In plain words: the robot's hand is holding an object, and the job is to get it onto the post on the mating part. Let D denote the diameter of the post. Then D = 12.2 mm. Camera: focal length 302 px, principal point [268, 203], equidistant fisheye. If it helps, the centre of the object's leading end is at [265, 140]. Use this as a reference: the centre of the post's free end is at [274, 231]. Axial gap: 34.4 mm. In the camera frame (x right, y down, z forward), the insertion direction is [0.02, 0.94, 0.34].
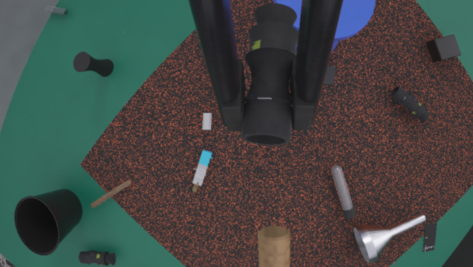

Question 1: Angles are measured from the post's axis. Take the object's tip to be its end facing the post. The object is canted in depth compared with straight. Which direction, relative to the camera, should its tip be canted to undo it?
Away from the camera
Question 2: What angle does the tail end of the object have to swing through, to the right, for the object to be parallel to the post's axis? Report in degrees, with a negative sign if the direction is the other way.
-5
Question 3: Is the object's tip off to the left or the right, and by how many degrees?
The left, 5°
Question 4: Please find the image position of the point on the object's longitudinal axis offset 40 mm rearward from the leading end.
[273, 36]
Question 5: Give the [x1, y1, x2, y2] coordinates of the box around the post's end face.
[260, 225, 288, 237]
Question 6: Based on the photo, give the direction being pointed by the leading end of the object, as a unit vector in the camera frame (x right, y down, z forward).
[-0.07, 1.00, -0.02]
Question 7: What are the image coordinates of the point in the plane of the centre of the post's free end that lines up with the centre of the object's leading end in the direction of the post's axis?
[267, 234]
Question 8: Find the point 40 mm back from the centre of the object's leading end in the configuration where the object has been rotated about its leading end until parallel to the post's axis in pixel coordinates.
[263, 20]
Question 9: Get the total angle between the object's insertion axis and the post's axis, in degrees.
21°
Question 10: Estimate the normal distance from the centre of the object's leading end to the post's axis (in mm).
3.6 mm
